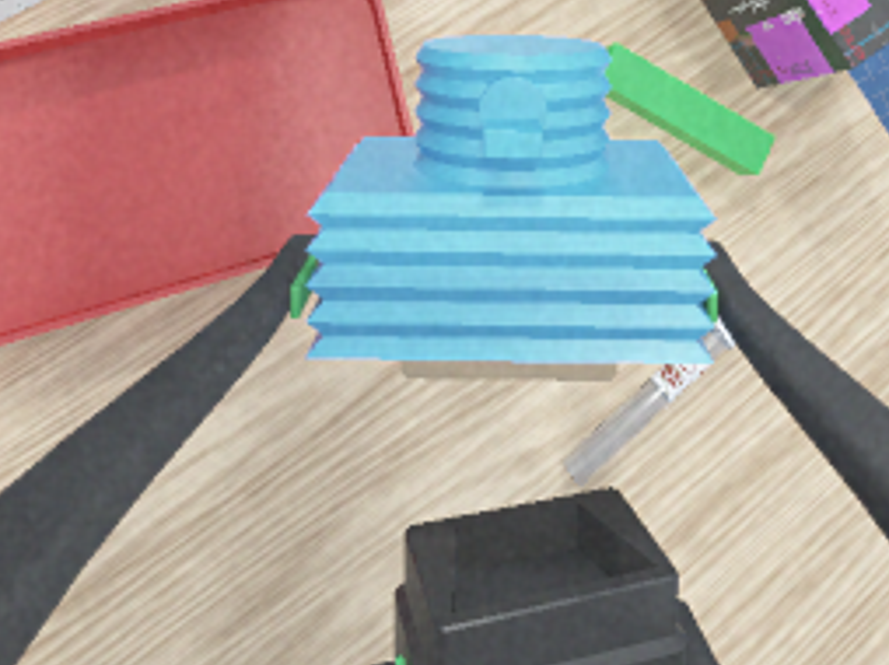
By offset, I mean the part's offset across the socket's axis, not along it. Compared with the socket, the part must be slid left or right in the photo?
Right
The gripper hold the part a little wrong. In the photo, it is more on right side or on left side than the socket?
Left side
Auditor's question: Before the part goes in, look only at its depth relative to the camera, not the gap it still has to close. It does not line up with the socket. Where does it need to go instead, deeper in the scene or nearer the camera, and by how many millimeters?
Nearer the camera, 3.2 mm
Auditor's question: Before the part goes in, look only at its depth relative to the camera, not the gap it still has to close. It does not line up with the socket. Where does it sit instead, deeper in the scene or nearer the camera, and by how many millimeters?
Deeper in the scene, 3.2 mm
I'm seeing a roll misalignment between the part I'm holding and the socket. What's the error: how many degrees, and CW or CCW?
18° CW
